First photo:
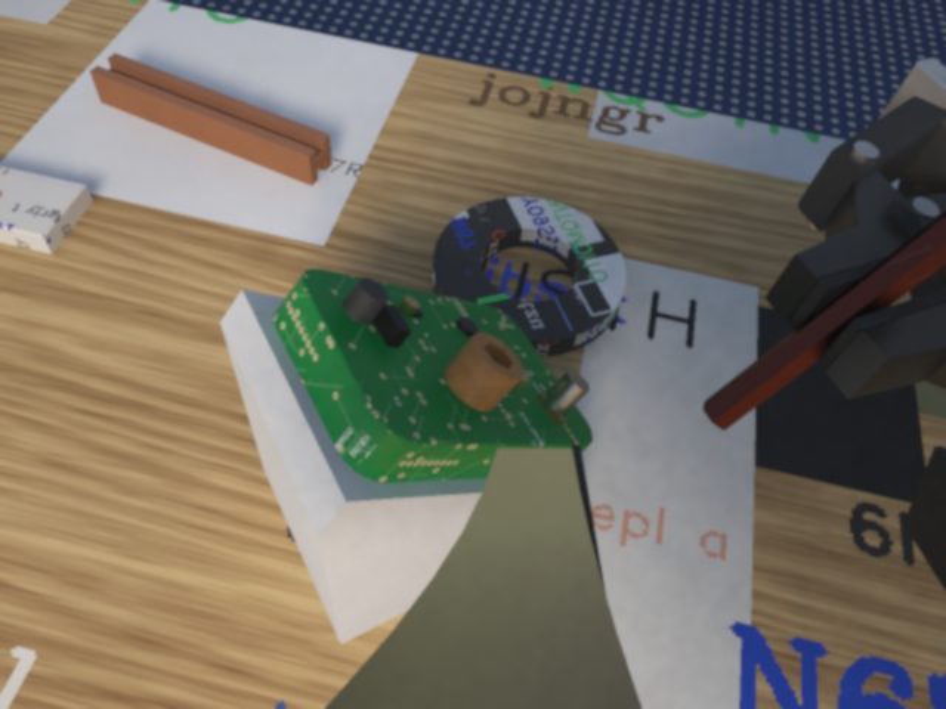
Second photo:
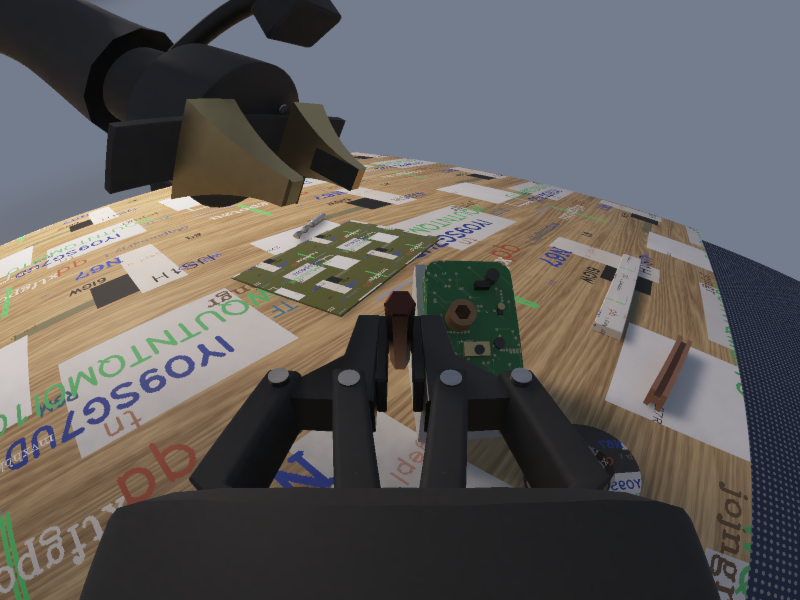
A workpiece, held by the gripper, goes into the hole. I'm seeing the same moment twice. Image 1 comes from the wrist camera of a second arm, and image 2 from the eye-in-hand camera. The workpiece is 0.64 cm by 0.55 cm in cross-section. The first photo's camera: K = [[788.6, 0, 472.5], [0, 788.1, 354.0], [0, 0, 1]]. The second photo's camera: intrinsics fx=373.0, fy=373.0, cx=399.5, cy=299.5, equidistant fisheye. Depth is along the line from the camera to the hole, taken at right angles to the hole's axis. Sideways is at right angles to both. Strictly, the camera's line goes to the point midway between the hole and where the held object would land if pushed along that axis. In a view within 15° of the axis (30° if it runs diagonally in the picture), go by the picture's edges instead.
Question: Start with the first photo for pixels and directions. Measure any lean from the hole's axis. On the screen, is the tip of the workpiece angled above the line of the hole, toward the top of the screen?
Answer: Yes
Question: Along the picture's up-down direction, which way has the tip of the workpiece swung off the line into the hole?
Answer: Upward
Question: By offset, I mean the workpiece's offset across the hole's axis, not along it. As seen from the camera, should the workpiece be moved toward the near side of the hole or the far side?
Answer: near
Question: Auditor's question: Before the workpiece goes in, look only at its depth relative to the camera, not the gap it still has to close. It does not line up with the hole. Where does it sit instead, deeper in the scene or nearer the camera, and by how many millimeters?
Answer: Deeper in the scene, 10.6 mm
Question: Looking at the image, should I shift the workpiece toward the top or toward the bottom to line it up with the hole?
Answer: Shift it toward the top of the image.
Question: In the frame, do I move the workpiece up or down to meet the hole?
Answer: up
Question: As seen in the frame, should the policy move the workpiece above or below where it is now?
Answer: Above
